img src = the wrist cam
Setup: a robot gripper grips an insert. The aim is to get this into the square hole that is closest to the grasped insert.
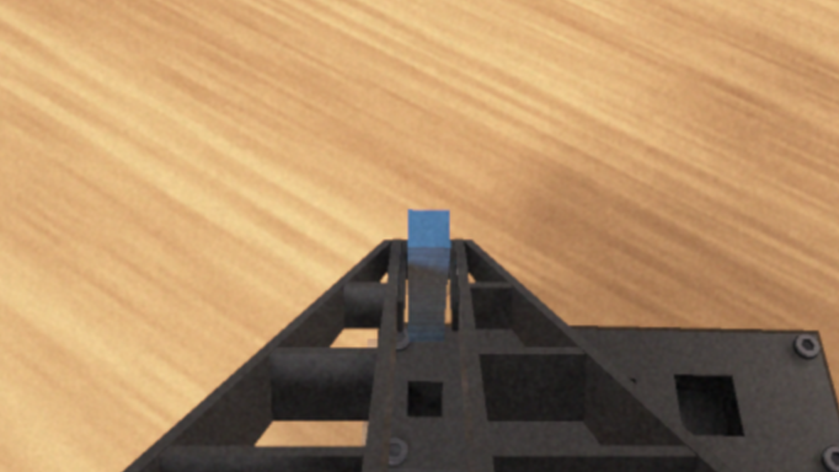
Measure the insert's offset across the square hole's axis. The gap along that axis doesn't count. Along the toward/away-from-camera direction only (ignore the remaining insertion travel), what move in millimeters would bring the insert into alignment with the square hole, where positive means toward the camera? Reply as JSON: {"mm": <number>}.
{"mm": 4.1}
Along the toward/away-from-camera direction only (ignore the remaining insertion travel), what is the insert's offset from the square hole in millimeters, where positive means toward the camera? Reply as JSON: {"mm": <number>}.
{"mm": -4.1}
